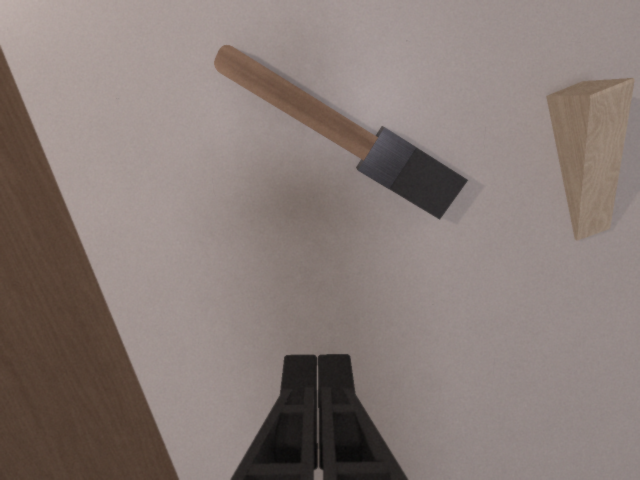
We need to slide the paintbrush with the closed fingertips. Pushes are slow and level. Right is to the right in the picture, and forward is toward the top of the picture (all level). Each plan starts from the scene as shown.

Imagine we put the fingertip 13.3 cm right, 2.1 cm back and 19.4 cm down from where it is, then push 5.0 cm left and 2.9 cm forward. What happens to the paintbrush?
It slides along with almost no turn.

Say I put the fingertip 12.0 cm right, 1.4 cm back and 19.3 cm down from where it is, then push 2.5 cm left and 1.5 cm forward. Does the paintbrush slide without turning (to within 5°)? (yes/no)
yes
